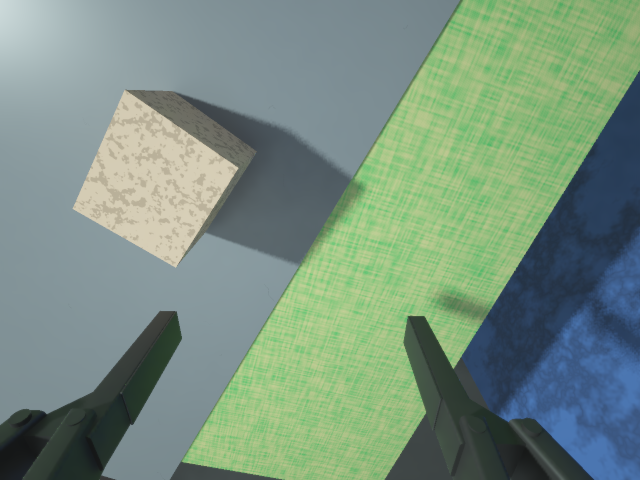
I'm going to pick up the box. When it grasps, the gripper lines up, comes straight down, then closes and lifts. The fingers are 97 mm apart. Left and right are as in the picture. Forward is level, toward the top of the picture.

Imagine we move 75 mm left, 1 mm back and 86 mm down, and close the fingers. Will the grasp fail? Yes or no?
Yes

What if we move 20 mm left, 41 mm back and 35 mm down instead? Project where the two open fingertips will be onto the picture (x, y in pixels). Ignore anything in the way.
(183, 340) and (349, 344)

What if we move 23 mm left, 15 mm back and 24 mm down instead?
(159, 317) and (346, 321)

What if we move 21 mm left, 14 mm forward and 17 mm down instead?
(143, 277) and (354, 281)

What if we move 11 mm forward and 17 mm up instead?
(155, 329) and (419, 334)
